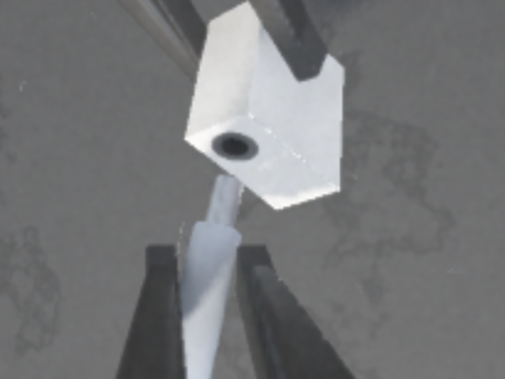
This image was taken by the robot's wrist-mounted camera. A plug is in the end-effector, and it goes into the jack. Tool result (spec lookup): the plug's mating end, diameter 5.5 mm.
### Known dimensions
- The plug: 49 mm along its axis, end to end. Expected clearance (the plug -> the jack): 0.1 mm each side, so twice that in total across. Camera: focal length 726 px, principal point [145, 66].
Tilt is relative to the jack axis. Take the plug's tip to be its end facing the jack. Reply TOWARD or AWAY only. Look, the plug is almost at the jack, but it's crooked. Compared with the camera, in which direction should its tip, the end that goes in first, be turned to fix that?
AWAY
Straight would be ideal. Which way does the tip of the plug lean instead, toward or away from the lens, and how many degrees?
Toward the lens, 9°
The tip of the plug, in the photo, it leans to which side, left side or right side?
right
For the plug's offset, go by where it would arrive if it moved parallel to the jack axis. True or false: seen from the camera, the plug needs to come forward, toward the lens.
True
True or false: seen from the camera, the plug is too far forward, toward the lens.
False
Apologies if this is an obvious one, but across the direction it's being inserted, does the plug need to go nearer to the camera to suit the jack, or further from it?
nearer
